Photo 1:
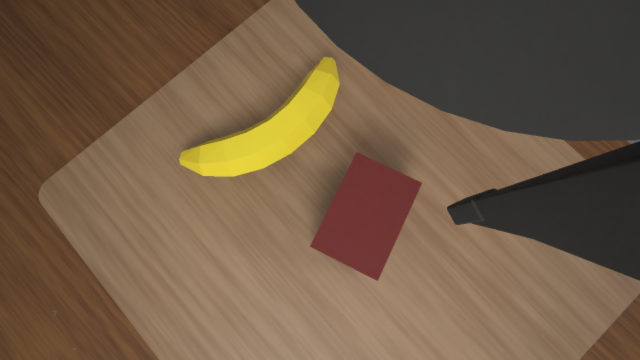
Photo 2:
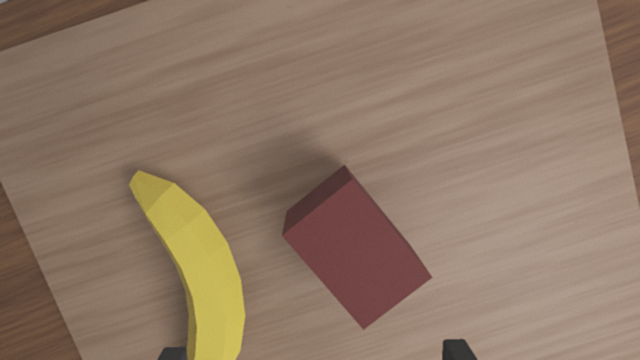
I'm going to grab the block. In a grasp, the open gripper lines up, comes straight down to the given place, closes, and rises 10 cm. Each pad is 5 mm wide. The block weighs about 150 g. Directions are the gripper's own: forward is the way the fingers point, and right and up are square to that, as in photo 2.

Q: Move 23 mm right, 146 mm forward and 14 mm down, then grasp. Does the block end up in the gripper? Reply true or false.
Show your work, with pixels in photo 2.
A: Open fingertips: [291, 242] and [409, 239]
Their height above the table: 17 mm
Way in: clear.
The fingers overlap it by 36 mm from their tips.
Width at the pads: 62 mm
Once gripped, the pads press on it about 25° from head-on.
Weight: about 150 g
Center of mass: [353, 241], 5 mm horizontally from the middle of where it's gripped
The pads can hold that.
Answer: true

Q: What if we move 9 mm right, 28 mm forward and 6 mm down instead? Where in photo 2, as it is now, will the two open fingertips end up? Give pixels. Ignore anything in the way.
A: [236, 327] and [443, 321]

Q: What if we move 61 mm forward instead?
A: [226, 275] and [399, 270]

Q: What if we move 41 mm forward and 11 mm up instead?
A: [215, 266] and [410, 261]

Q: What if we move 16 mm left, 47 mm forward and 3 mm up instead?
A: [177, 282] and [365, 277]

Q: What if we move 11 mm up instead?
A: [185, 321] and [442, 314]
